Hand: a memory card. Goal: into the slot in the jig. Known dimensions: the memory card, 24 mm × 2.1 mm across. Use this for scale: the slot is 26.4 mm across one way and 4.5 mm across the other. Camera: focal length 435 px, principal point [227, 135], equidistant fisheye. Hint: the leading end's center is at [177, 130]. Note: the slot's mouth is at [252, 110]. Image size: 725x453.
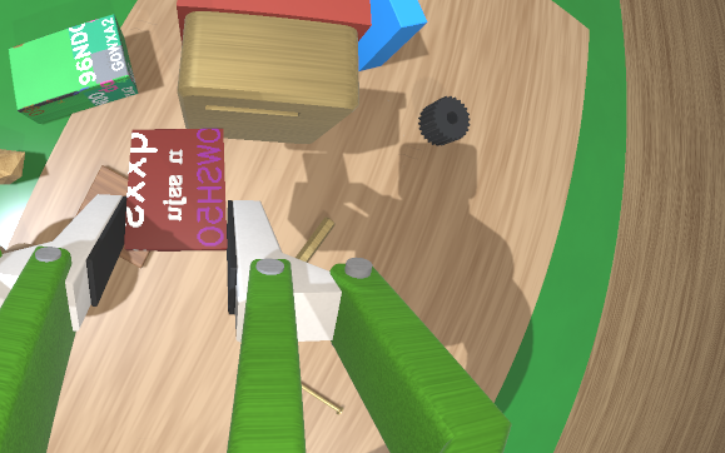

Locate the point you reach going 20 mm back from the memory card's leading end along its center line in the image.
[176, 202]

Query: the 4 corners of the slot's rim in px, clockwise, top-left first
[205, 105], [301, 112], [297, 116], [205, 109]

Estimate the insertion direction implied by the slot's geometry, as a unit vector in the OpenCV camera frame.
[0.07, -0.98, 0.20]

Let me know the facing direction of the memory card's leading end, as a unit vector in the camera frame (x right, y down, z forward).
[-0.03, -0.88, 0.48]

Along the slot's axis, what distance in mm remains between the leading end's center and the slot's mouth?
8 mm

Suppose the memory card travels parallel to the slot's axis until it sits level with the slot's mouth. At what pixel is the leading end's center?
[180, 101]

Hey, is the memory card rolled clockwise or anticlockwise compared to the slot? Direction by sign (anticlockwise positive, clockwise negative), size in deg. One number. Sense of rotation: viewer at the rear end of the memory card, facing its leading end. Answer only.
+1.0

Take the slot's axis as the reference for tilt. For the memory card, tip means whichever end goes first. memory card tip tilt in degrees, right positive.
-4.8

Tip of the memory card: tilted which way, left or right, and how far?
4.8° to the left

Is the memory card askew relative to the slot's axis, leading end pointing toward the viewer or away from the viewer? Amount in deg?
17.6° away

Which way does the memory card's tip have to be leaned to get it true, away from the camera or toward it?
Toward

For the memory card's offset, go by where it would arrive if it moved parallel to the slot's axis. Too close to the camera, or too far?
Too close.

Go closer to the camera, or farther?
Farther.
